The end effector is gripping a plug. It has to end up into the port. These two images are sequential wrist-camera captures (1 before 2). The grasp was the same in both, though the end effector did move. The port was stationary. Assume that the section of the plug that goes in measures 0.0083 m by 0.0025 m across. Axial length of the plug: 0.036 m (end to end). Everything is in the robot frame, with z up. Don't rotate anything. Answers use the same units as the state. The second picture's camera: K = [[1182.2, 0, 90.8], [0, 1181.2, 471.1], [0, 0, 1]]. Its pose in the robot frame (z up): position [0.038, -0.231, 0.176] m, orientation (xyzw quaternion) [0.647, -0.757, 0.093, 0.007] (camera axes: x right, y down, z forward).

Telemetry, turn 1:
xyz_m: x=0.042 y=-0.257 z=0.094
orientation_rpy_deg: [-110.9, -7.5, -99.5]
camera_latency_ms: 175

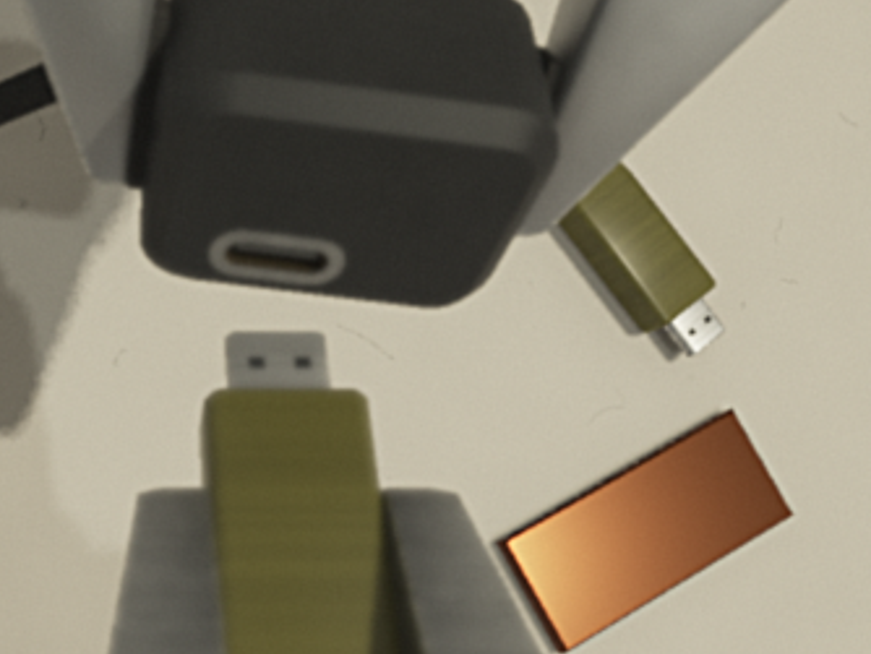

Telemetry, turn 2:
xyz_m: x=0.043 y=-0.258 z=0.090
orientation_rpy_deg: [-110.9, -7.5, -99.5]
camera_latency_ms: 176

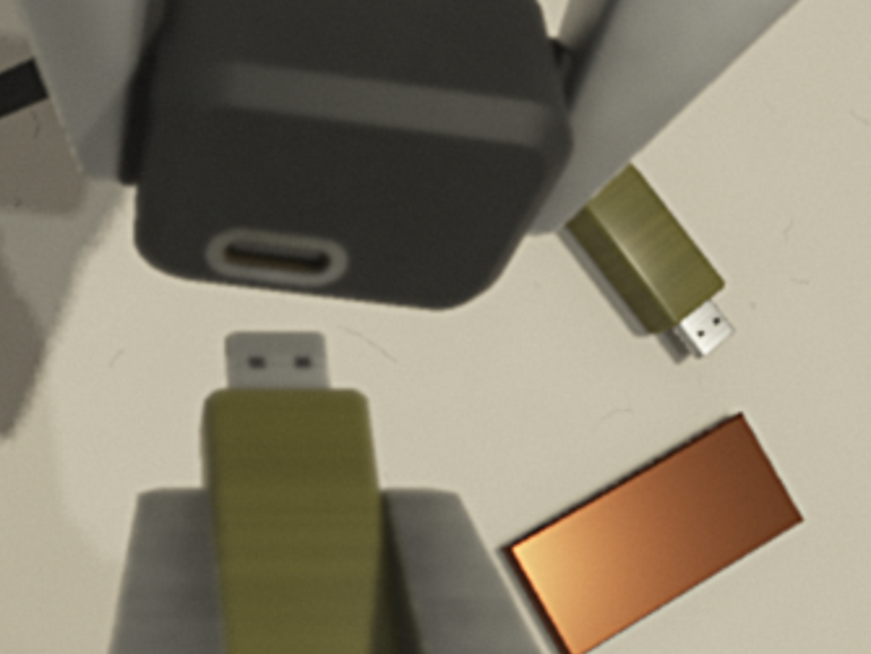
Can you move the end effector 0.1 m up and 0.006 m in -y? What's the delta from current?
x=0.000 y=-0.006 z=0.100
